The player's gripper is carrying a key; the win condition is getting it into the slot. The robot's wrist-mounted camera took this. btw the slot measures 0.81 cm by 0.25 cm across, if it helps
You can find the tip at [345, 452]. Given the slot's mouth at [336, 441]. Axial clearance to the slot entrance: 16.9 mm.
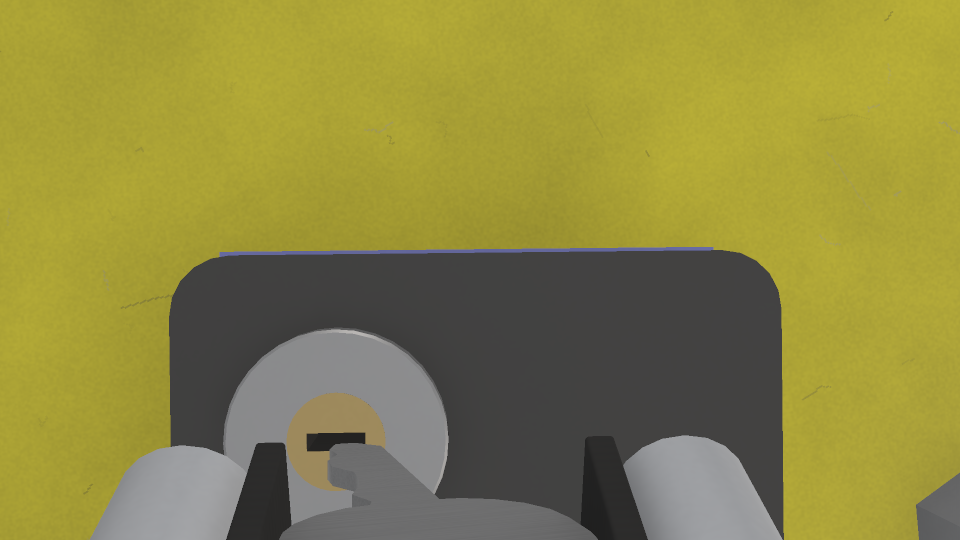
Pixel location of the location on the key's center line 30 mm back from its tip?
[399, 514]
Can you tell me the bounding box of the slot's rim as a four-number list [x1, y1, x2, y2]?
[306, 432, 365, 451]
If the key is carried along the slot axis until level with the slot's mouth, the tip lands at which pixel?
[356, 428]
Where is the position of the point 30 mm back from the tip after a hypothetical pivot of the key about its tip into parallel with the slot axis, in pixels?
[313, 516]
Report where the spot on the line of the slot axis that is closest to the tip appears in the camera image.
[321, 467]
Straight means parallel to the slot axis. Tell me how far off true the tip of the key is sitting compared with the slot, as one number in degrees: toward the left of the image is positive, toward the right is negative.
15°
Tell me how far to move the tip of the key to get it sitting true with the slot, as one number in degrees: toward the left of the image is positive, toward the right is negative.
-15°
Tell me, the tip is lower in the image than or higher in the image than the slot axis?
higher
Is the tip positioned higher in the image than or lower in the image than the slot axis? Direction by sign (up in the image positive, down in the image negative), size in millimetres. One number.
2
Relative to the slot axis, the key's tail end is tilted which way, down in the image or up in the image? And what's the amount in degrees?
0°
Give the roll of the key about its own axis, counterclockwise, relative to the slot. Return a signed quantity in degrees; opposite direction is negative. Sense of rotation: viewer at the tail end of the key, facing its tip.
0
